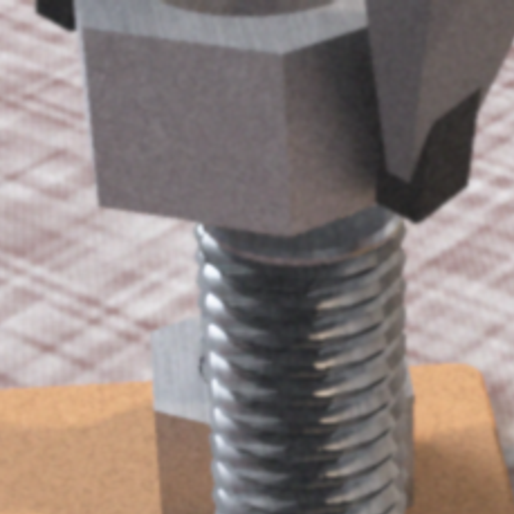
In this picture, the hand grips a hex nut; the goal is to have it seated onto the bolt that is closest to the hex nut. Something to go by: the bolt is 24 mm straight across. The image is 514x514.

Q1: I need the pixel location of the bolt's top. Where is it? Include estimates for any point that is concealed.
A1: [301, 204]
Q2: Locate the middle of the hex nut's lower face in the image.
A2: [264, 149]
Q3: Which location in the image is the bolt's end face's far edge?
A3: [299, 160]
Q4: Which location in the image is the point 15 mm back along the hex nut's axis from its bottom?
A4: [258, 21]
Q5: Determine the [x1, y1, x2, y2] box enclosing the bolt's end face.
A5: [206, 160, 397, 251]
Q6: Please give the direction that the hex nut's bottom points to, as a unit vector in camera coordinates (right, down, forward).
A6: [0.02, 0.83, 0.55]
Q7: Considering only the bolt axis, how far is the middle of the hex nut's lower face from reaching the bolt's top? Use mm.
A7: 6.8 mm
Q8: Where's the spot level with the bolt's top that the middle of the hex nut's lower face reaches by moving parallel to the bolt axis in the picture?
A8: [266, 203]
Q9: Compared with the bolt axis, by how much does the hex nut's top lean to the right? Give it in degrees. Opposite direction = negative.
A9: -0.7
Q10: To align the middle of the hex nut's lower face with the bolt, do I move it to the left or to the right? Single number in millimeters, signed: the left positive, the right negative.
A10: -4.0
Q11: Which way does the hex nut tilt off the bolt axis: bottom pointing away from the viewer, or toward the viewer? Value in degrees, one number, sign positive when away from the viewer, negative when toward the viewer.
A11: -1.9
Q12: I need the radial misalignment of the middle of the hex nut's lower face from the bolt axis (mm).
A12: 4.0 mm
